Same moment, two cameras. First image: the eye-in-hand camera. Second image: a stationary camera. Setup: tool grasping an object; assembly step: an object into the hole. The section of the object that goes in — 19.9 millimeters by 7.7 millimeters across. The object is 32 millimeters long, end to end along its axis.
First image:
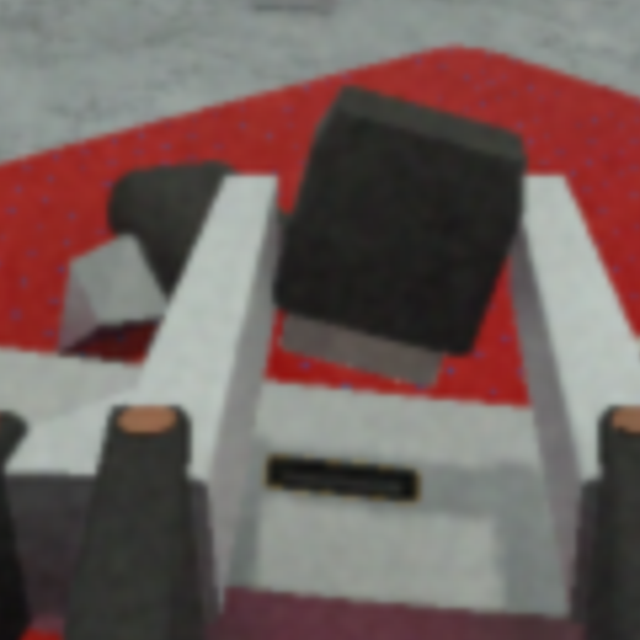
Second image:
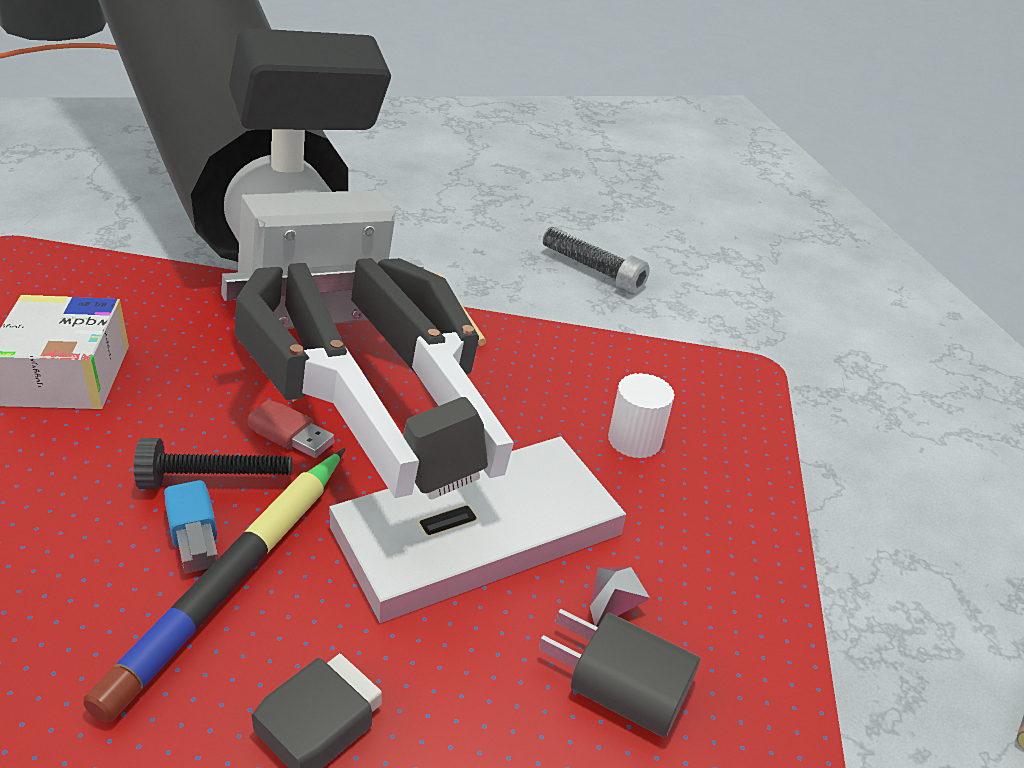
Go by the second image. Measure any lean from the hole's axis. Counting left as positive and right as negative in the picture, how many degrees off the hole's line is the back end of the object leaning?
9°
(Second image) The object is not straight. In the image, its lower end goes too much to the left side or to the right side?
right
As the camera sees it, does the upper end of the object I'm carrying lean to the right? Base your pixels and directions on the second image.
No
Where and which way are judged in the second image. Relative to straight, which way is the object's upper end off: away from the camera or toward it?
Its upper end is off toward the camera.
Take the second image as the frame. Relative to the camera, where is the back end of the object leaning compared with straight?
Toward the camera
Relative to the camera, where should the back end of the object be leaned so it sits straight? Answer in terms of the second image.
Away from the camera
